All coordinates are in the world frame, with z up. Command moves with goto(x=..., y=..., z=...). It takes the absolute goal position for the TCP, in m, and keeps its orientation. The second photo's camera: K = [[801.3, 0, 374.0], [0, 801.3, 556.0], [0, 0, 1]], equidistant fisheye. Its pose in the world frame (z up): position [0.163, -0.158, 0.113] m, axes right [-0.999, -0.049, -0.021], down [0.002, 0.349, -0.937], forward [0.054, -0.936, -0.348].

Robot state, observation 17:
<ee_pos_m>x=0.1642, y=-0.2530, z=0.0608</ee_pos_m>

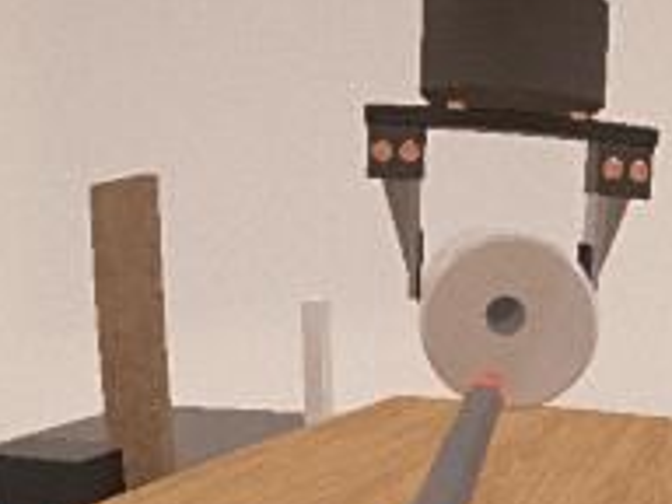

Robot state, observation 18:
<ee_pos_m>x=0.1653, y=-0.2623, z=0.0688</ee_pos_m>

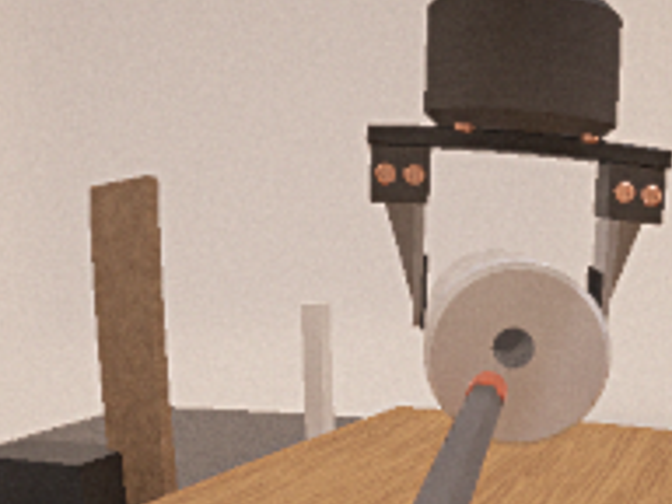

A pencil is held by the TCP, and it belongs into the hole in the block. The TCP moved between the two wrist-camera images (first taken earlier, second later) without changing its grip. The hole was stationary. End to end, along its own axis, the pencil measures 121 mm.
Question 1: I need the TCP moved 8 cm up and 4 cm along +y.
goto(x=0.1653, y=-0.2223, z=0.1488)
